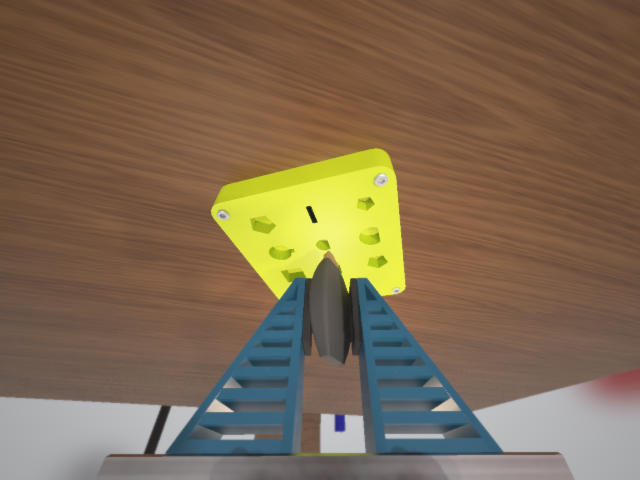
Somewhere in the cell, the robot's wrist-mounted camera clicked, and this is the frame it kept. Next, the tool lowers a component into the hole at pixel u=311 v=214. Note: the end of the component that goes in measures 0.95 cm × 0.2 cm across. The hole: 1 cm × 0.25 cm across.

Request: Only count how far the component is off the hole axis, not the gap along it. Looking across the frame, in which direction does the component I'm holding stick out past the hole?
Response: To the right.

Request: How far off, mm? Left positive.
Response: -8.3 mm

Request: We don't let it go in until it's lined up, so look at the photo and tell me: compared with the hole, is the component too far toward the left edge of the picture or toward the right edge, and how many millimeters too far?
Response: Toward the right edge, 8.3 mm

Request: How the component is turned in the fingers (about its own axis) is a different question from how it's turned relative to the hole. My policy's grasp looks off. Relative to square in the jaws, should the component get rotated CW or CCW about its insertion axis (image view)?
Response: CW

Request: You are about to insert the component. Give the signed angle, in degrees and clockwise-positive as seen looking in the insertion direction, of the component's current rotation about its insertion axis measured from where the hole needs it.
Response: -14°

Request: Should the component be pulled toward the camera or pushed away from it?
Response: pulled

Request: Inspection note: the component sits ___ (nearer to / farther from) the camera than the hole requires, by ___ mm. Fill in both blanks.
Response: Farther from, 10.4 mm
